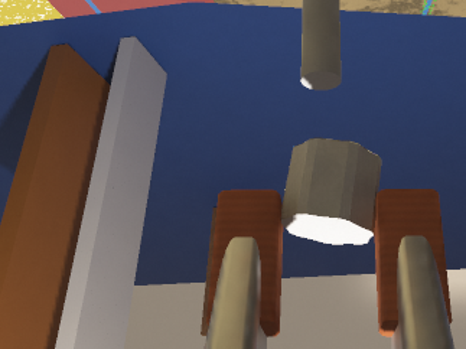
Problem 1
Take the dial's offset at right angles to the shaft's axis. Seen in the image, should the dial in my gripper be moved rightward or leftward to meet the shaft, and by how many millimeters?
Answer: Leftward, 3.0 mm
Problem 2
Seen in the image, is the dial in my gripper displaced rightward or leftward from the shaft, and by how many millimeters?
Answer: Rightward, 3.0 mm
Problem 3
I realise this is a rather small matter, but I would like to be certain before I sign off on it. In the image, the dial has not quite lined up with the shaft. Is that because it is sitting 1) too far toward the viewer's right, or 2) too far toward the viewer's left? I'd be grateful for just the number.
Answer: 1
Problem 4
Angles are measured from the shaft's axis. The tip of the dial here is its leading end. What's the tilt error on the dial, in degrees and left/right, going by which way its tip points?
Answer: 9° right
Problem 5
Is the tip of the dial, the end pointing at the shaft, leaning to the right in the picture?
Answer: Yes
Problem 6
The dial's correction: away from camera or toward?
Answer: Toward the camera.
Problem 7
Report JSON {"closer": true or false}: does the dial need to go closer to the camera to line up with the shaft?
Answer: {"closer": true}
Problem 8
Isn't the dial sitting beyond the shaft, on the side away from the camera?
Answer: Yes
